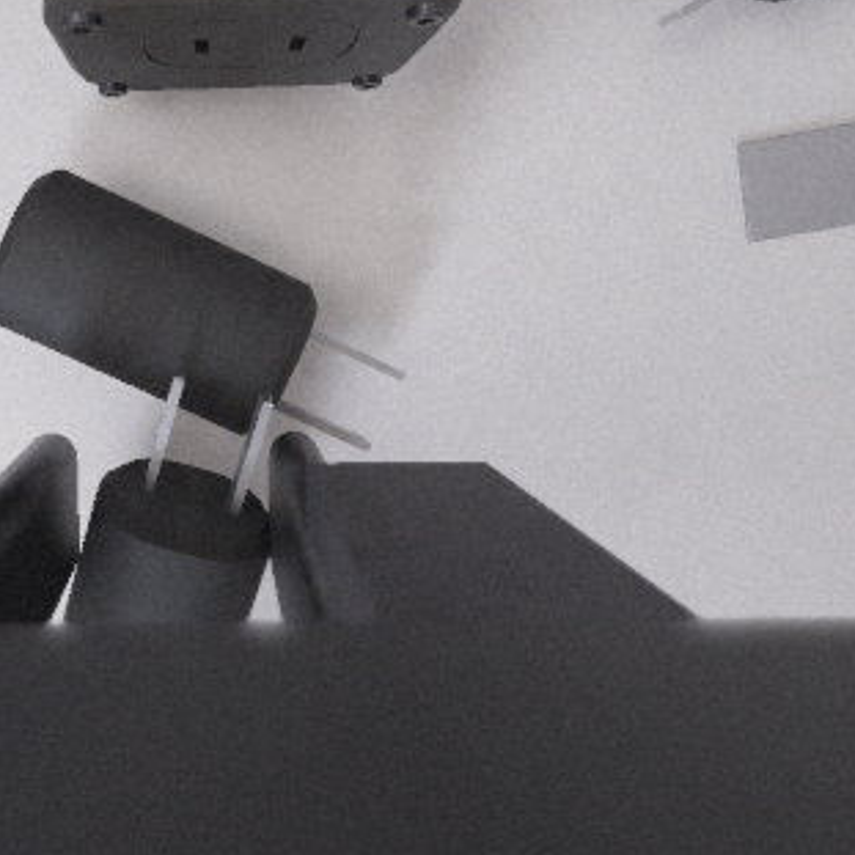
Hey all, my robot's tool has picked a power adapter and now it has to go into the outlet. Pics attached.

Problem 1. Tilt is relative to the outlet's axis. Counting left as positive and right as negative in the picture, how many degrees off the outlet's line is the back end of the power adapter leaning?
18°

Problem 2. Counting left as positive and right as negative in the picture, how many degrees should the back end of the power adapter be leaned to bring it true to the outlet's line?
-18°

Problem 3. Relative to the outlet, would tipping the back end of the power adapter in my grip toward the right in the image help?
Yes

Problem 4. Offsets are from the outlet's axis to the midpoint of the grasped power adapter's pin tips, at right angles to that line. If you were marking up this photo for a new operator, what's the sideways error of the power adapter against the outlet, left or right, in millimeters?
Left, 4.9 mm

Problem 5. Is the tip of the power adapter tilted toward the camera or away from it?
toward

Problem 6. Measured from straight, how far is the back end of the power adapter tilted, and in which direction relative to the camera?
10°, away from the camera

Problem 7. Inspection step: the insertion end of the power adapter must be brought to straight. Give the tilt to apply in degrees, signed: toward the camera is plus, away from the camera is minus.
-10°
